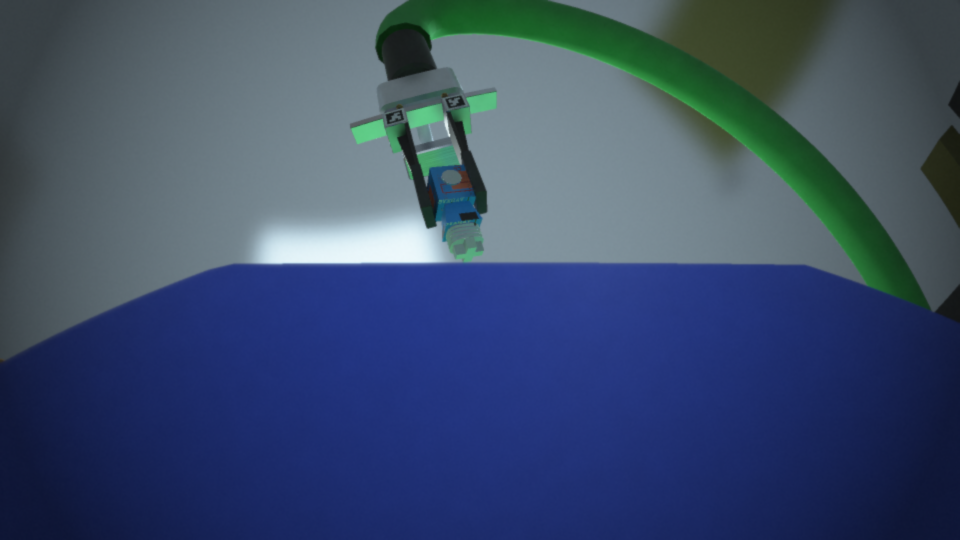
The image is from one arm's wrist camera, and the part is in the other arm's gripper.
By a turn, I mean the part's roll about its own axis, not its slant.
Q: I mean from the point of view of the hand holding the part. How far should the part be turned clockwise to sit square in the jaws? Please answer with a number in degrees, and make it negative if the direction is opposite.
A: 14
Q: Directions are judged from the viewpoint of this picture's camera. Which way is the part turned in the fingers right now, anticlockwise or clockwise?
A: Clockwise
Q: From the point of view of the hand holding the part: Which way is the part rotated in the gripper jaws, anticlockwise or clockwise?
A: Anticlockwise
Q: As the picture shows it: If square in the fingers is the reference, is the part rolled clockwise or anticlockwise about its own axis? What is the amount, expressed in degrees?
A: 14° clockwise
